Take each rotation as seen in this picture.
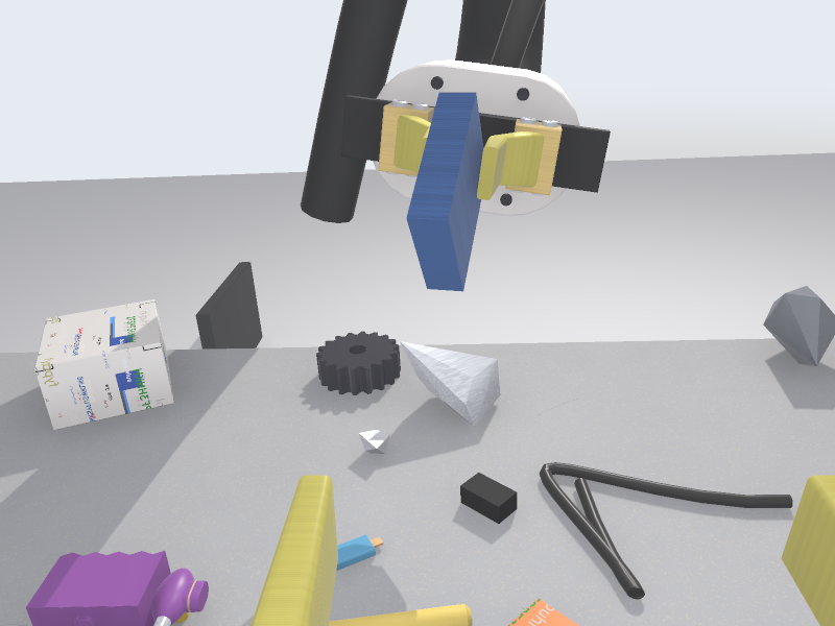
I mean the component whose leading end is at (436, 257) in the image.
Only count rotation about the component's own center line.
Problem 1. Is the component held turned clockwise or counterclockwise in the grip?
counterclockwise
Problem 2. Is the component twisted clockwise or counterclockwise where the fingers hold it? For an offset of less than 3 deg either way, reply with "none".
counterclockwise
